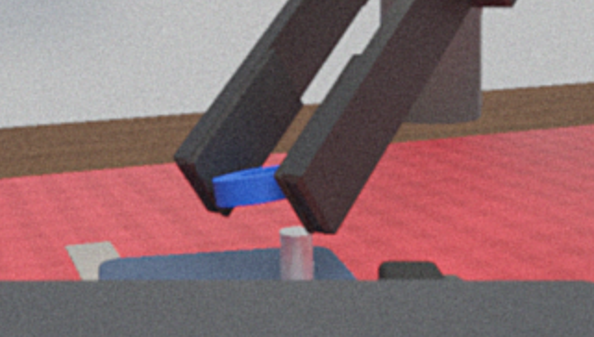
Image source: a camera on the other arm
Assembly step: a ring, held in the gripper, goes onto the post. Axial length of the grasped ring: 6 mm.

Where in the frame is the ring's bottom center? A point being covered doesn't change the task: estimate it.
(267, 197)
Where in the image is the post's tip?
(296, 231)
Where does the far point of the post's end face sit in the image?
(295, 227)
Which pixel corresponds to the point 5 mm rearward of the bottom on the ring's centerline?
(264, 177)
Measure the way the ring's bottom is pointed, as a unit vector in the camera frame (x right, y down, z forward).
[0.17, 0.98, -0.01]
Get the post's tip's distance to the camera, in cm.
26.7 cm
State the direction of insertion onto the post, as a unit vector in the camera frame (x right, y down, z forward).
[0.03, 0.99, 0.13]
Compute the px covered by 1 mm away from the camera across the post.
1.0
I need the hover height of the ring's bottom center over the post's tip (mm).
10.9 mm
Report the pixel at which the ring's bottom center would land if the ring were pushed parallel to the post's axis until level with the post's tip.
(269, 240)
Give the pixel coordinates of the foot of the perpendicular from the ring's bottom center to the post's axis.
(295, 189)
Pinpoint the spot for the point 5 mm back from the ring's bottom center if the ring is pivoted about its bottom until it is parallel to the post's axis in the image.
(267, 177)
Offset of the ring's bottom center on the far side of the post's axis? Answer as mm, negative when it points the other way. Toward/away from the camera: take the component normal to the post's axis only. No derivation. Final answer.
-8.2
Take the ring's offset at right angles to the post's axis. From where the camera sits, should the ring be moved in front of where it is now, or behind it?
behind
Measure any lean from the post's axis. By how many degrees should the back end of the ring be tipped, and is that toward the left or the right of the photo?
9°, toward the right.
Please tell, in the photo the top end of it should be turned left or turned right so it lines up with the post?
right
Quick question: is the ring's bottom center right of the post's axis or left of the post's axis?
Left
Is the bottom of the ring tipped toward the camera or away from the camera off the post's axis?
Toward
